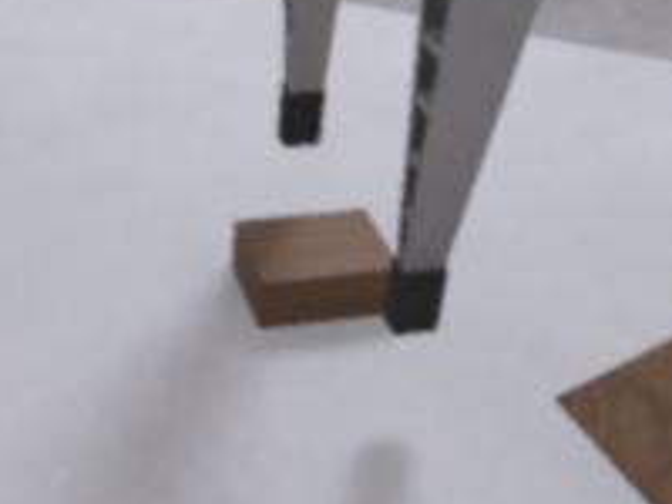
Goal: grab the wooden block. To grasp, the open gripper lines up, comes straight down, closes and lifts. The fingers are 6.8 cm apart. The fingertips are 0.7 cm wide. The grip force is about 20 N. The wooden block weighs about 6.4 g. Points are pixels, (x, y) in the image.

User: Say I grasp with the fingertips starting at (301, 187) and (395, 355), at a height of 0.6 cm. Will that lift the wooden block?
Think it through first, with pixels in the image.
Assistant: Way in: clear.
The fingers overlap it by 0.7 cm from their tips.
Width at the pads: 2.4 cm
Once gripped, the pads press on it head-on.
Weight: about 6.4 g
Center of mass: (313, 267), 0.8 cm horizontally from the middle of where it's gripped
The pads can hold that.
Answer: Yes.
